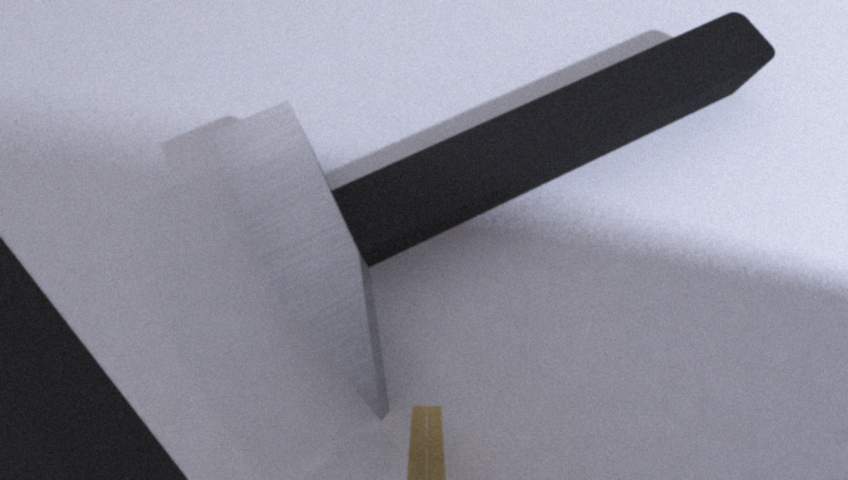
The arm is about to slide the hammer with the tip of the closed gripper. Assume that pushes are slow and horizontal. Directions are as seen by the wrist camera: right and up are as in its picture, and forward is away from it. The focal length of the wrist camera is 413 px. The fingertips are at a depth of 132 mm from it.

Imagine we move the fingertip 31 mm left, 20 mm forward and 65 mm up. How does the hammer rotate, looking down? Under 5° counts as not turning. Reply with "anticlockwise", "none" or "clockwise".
none
